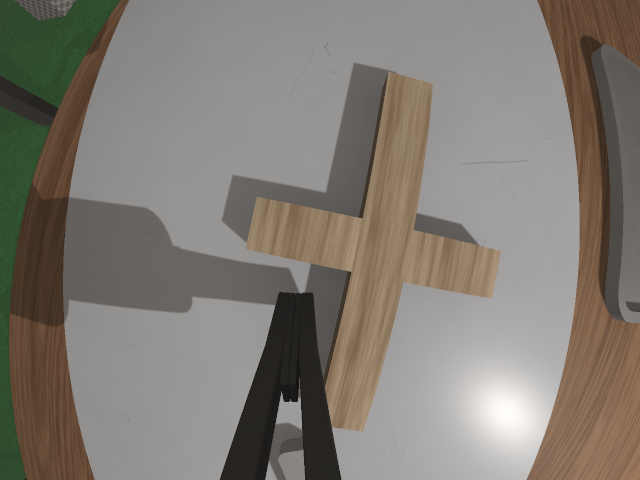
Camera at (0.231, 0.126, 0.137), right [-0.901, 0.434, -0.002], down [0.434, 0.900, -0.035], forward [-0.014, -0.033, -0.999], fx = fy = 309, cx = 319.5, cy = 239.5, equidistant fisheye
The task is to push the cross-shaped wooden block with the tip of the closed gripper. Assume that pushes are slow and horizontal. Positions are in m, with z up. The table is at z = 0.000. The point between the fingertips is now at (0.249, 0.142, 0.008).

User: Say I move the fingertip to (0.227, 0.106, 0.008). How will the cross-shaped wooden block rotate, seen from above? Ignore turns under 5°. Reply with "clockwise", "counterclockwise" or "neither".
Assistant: clockwise

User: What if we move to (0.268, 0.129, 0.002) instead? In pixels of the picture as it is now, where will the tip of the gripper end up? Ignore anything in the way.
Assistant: (247, 292)
